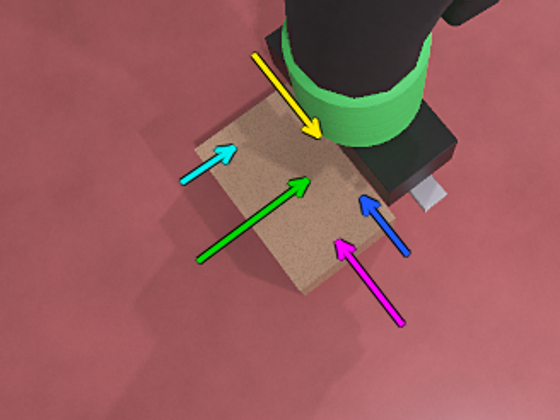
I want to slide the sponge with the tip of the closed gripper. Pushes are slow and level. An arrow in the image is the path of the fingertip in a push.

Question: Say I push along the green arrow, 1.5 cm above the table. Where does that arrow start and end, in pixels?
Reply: From [199, 260] to [306, 181]

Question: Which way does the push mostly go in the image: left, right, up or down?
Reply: right

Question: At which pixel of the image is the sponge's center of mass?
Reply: [296, 189]

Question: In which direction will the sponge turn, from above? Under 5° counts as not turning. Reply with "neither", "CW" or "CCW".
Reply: neither
